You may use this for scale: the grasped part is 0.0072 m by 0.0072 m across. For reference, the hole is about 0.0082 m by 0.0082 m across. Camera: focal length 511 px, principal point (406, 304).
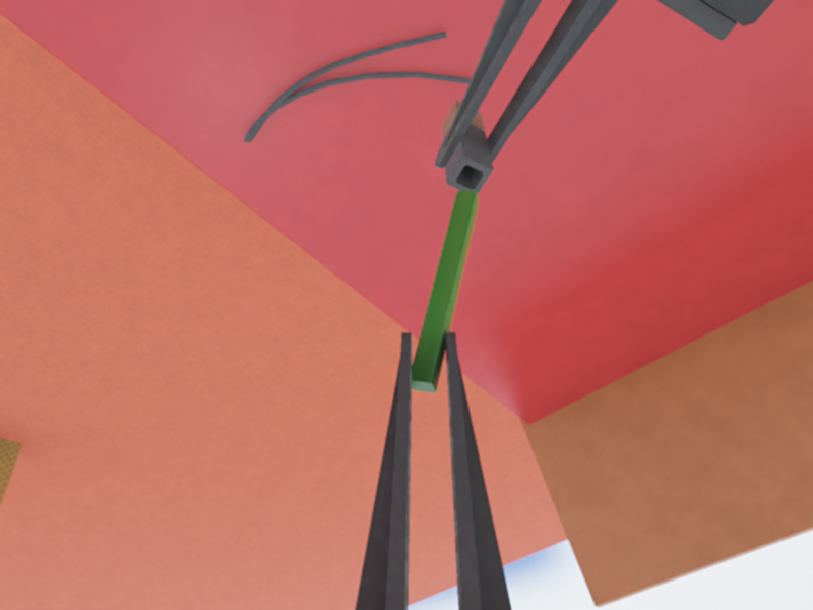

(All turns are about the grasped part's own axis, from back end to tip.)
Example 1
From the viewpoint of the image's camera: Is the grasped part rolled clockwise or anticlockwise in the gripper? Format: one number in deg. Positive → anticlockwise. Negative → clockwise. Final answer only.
10
